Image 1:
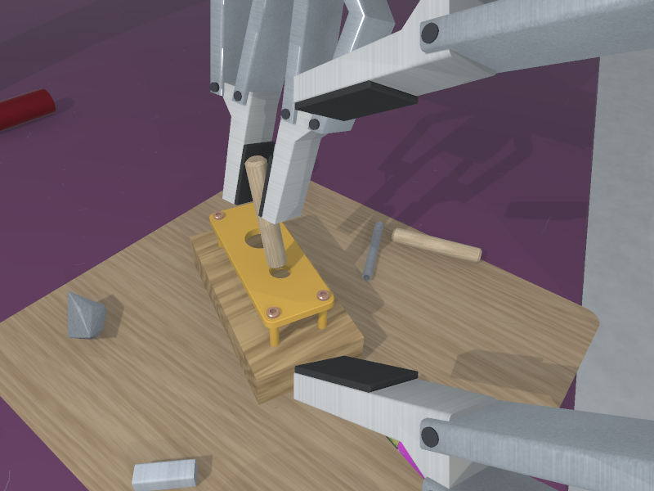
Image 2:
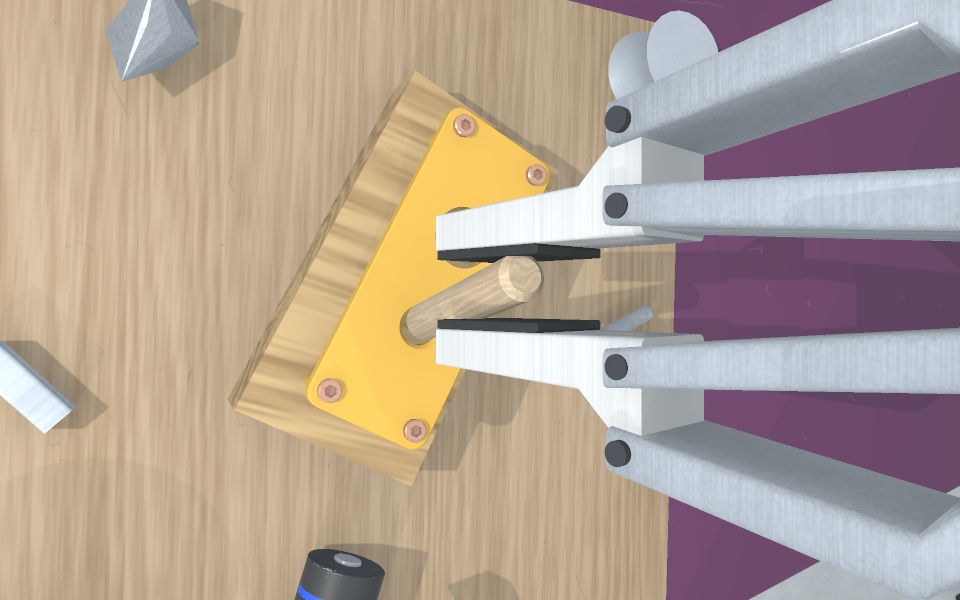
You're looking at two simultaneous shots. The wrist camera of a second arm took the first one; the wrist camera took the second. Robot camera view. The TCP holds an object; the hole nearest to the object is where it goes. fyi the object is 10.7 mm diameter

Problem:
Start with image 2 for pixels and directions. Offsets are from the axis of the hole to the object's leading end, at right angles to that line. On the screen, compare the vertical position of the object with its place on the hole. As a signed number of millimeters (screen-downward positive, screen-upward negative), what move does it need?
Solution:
+1.4 mm
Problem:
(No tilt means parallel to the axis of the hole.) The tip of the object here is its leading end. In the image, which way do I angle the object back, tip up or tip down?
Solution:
Tip up
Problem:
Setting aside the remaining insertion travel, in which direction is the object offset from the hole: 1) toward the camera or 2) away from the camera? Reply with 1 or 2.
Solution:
1
